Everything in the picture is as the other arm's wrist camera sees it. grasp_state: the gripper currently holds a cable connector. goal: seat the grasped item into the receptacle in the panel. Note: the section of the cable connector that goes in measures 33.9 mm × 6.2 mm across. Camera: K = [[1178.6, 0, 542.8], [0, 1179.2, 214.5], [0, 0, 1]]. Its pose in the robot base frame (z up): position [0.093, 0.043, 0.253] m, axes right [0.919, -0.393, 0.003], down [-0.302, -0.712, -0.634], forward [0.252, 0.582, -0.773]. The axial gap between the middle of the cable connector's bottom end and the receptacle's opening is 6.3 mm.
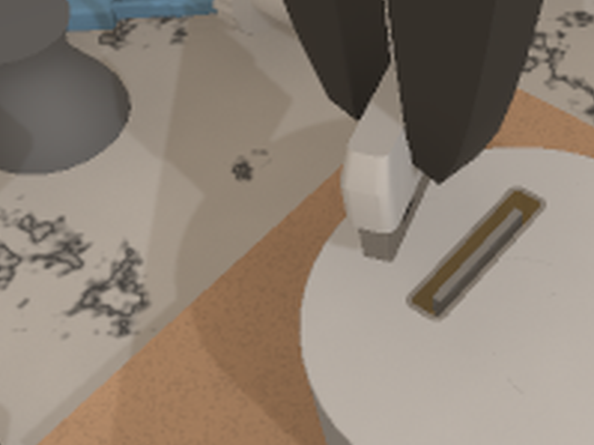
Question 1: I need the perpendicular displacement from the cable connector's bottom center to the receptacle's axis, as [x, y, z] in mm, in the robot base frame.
[9.3, -13.9, 0.0]
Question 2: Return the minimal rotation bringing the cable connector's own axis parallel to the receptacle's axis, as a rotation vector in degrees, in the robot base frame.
[0, 0, 0]
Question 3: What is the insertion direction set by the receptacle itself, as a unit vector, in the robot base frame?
[0.00, 0.00, -1.00]
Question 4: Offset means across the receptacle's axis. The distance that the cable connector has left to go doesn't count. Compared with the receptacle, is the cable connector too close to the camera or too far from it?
Too far
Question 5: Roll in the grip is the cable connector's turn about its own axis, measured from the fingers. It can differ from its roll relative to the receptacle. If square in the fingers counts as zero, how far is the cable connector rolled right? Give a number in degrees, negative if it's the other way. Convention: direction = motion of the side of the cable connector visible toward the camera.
28
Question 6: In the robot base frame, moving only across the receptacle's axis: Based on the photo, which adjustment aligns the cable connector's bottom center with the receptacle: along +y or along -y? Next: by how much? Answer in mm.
14 mm -y
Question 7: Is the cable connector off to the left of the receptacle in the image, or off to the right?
It's off to the left.
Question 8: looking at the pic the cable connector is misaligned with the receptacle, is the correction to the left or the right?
to the right
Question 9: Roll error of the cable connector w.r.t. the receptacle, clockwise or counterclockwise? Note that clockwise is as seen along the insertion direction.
Counterclockwise
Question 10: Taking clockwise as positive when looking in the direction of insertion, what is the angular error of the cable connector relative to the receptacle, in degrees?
-19°
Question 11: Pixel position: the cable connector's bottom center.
[408, 194]
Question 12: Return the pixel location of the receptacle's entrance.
[478, 250]
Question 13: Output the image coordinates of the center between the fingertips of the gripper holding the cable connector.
[402, 131]
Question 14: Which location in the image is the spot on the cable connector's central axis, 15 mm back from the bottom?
[401, 142]
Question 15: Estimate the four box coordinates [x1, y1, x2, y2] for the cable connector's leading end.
[361, 131, 450, 263]
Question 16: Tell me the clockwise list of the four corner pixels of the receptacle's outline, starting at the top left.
[516, 188], [543, 203], [437, 318], [409, 301]
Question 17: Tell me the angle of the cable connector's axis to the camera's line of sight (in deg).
41
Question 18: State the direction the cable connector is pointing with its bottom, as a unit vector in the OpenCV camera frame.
[0.00, 0.63, 0.77]
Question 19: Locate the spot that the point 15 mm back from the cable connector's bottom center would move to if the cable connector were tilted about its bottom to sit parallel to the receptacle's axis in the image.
[401, 142]
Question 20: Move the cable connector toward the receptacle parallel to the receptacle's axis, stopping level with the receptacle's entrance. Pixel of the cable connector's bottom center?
[410, 214]
